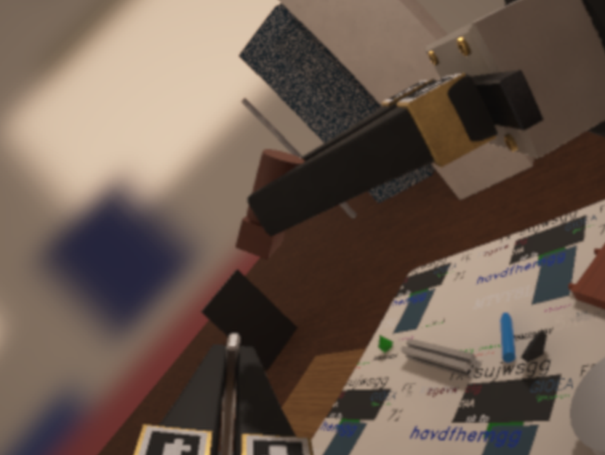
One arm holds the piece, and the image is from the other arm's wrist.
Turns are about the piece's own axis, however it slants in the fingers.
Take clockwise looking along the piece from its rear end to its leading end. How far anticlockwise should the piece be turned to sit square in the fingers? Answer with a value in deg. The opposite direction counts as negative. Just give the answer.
9
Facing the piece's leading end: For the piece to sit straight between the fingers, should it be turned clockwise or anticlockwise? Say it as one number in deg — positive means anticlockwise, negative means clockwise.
-9
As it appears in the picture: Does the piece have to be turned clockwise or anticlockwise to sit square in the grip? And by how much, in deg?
9° anticlockwise
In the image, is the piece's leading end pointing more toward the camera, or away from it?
away
